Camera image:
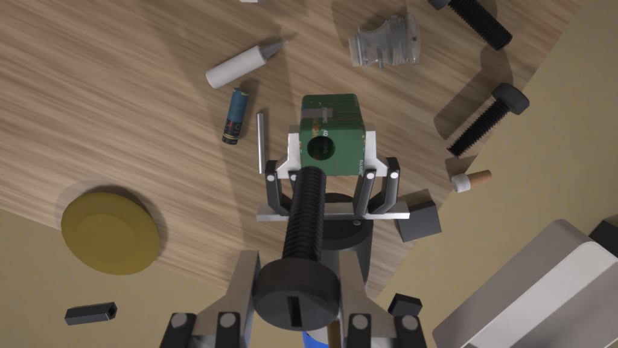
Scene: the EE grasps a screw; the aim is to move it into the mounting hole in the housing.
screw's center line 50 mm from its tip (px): [301, 259]
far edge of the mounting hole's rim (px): [320, 160]
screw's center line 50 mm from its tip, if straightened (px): [309, 250]
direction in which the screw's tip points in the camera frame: [0.08, -0.64, 0.76]
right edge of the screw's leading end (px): [325, 177]

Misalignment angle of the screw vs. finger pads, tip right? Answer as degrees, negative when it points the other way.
4

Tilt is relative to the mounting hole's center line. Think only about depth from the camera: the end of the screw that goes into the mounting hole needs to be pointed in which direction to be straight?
Away from the camera

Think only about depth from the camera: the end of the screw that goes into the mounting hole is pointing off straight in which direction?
Toward the camera
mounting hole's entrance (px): [321, 148]
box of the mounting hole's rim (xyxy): [306, 135, 335, 160]
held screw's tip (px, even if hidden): [311, 177]
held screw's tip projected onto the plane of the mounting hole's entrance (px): [311, 147]
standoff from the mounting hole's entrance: 30.5 mm
